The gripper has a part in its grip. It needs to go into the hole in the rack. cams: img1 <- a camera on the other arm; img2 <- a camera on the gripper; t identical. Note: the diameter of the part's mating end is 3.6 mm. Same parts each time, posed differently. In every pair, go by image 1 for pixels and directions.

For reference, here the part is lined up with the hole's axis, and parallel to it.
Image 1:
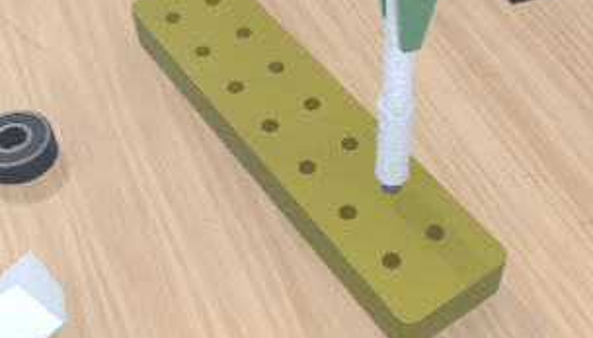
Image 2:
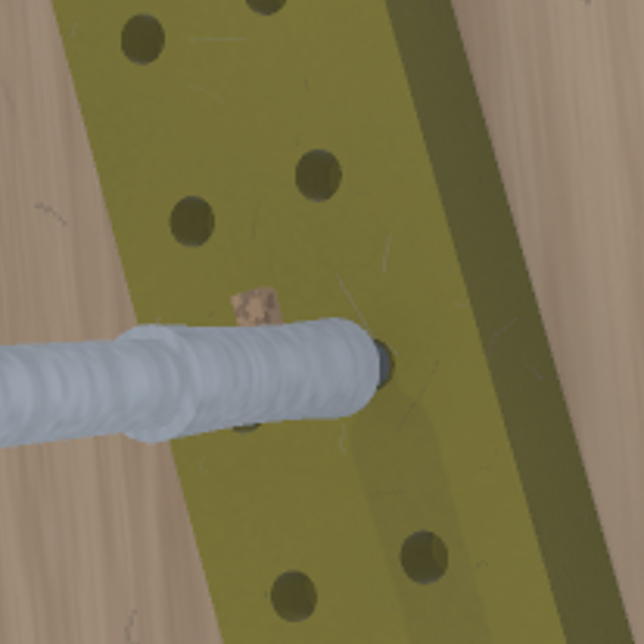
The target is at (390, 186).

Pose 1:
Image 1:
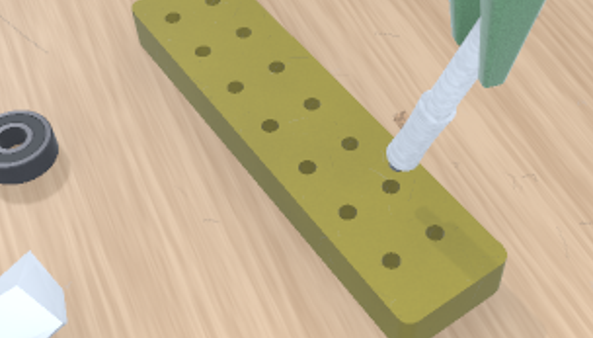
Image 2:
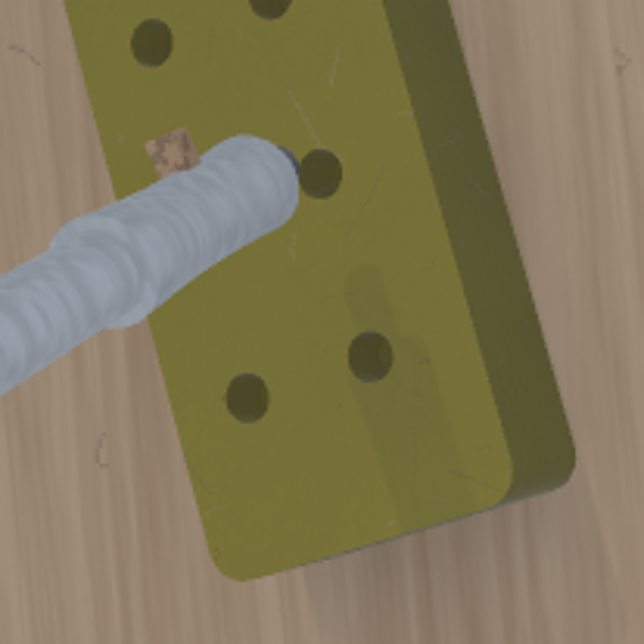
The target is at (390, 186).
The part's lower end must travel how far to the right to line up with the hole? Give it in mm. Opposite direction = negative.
-1
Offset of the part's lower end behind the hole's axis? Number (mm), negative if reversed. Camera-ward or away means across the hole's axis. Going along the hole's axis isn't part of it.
0
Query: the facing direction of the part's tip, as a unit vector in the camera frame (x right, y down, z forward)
[-0.29, 0.42, 0.86]

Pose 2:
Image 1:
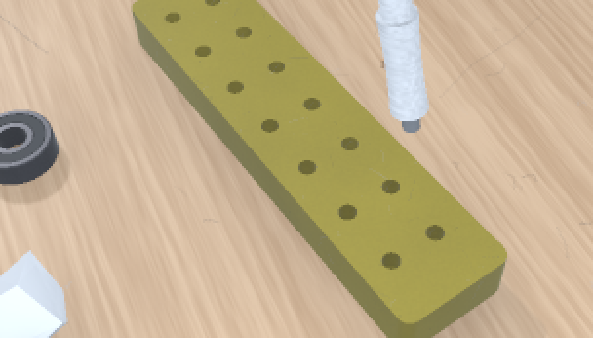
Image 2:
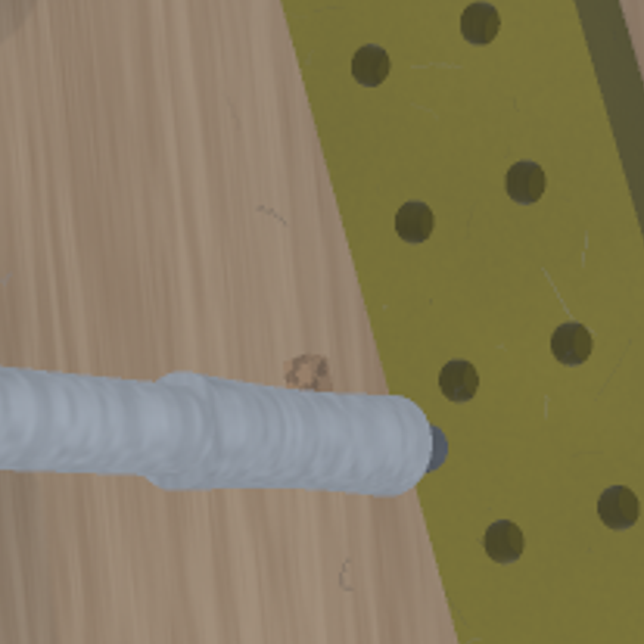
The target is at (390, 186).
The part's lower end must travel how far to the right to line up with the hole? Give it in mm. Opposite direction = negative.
-3
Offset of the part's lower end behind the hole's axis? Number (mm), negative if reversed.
-6
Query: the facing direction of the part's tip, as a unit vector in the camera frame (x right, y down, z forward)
[0.11, 0.69, 0.71]

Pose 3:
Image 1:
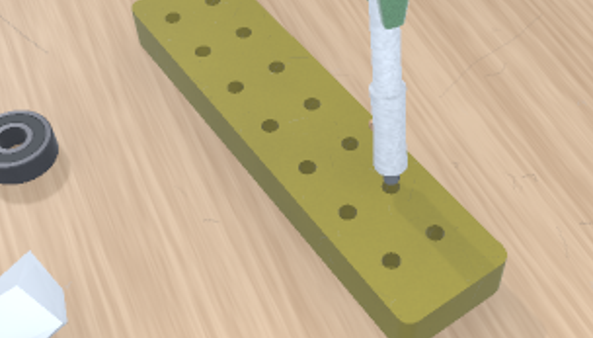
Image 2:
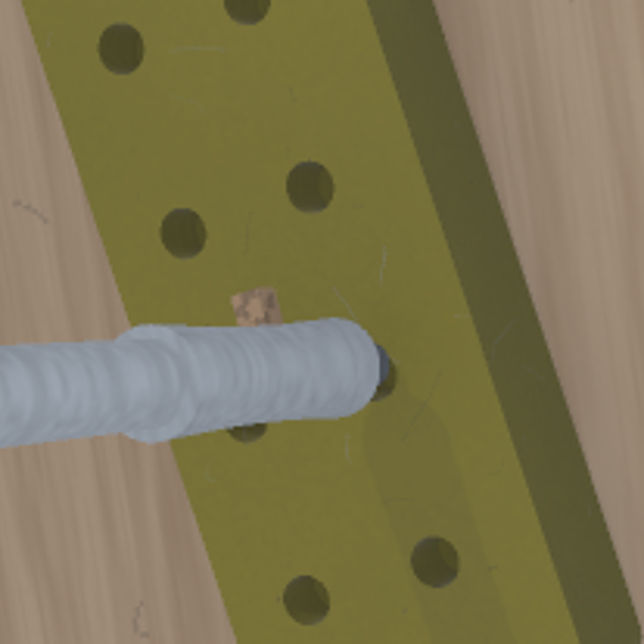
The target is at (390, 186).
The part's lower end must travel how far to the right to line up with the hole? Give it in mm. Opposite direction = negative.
0
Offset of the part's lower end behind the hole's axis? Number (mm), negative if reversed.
1
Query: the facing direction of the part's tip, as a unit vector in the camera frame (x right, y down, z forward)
[0.03, 0.70, 0.72]

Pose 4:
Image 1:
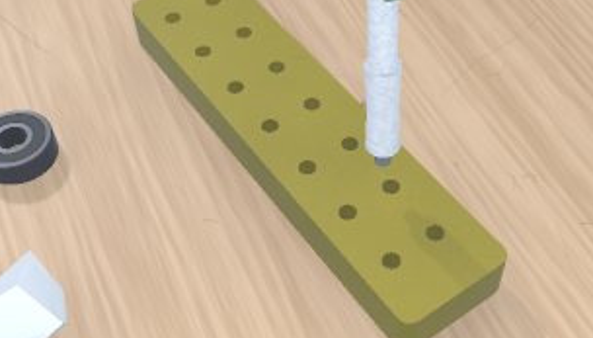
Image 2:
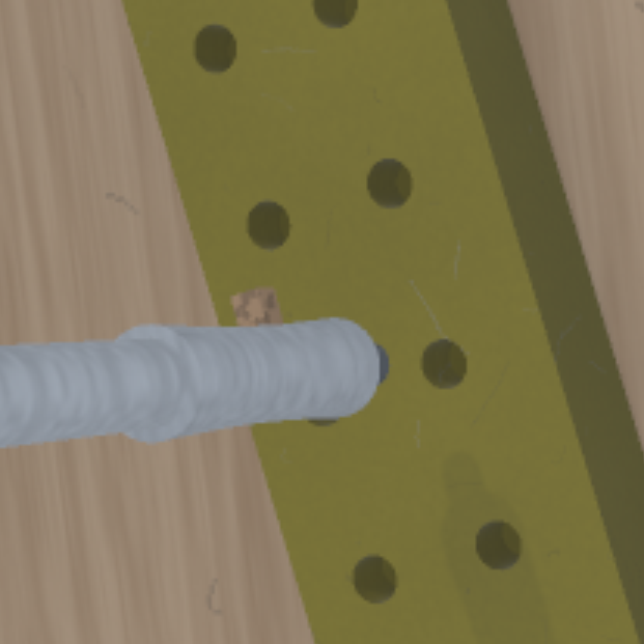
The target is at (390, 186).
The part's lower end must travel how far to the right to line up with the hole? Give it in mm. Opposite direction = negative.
2
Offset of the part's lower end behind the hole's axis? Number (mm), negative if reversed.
0
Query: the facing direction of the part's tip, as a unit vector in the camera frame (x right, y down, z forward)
[-0.01, 0.69, 0.72]
